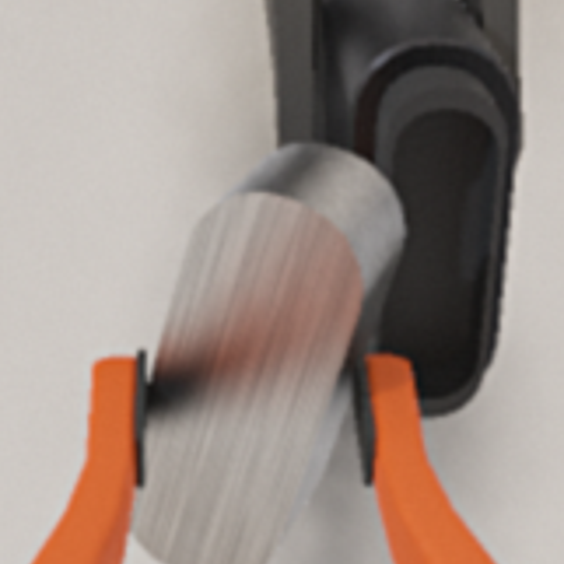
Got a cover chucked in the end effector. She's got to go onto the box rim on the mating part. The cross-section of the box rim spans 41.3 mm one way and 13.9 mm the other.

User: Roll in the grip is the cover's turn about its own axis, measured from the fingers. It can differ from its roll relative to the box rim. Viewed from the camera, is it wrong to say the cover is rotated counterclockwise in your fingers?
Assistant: Yes
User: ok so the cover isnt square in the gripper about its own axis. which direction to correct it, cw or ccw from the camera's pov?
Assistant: ccw
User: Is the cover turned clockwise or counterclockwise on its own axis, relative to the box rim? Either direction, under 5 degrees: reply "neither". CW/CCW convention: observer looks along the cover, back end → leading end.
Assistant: Clockwise
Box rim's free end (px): (437, 259)
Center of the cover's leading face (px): (284, 335)
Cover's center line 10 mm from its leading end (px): (255, 373)
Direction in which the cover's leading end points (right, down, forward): [0.36, -0.39, 0.85]
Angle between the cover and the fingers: 23 degrees
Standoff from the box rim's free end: 12.4 mm
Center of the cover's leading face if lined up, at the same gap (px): (453, 301)
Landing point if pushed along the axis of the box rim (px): (278, 291)
